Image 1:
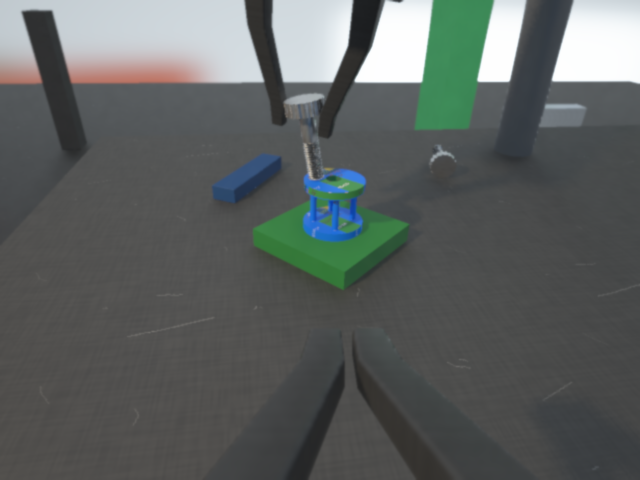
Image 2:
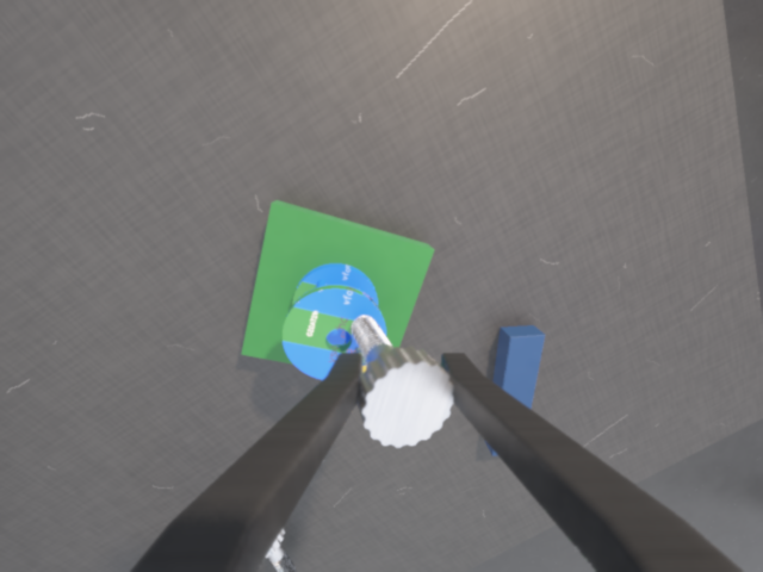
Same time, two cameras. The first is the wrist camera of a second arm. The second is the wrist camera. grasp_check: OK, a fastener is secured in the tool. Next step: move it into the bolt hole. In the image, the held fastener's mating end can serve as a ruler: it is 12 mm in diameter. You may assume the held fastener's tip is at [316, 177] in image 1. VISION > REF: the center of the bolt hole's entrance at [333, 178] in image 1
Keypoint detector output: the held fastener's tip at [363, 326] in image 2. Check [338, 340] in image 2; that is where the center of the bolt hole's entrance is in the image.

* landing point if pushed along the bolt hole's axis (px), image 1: [316, 179]
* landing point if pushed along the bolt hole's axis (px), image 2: [363, 325]

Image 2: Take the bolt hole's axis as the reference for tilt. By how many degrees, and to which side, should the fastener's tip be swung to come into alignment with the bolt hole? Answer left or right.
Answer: 9.4 degrees, right

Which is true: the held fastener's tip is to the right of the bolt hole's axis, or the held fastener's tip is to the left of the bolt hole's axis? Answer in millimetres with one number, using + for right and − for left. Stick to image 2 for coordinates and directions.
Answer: 11.8

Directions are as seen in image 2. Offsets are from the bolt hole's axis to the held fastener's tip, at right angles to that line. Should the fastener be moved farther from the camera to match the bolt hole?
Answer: Yes

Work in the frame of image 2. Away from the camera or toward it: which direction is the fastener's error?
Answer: Toward the camera.
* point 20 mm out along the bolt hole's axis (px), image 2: [338, 364]
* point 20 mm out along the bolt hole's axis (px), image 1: [334, 153]
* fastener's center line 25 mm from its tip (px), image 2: [377, 351]

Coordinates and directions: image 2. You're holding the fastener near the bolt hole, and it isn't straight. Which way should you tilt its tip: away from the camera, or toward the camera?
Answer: toward

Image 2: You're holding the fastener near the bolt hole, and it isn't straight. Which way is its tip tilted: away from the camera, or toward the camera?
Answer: away
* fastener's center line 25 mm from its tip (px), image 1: [311, 146]

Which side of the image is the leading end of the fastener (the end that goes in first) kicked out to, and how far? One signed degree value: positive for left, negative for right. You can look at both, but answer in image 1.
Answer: -9.9°

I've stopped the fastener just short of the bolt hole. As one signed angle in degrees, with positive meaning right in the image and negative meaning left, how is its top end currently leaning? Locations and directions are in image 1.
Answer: -9.9°
